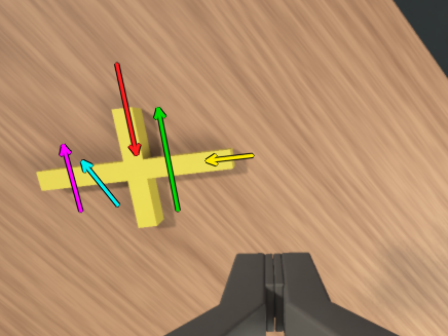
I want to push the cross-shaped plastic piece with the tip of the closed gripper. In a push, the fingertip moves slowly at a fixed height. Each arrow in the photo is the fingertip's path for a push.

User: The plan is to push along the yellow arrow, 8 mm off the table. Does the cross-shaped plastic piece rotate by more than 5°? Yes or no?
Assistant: No

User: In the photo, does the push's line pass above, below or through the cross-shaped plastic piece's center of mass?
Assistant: Through it

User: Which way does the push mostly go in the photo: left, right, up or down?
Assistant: left

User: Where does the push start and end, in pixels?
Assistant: From (252, 155) to (207, 160)
